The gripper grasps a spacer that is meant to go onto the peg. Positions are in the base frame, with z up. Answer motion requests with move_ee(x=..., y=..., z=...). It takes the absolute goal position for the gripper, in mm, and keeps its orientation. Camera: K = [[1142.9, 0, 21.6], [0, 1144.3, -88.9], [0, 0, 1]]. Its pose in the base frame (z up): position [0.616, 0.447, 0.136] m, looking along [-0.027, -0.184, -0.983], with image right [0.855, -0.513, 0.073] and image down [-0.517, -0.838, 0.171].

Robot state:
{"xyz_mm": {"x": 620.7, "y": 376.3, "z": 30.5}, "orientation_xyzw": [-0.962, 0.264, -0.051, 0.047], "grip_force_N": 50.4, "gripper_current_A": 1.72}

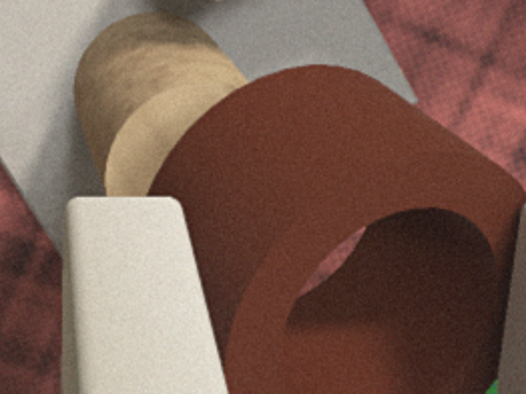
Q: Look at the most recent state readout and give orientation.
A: [-0.962, 0.264, -0.051, 0.047]
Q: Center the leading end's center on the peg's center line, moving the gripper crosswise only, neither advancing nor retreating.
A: move_ee(x=614.8, y=377.1, z=30.5)
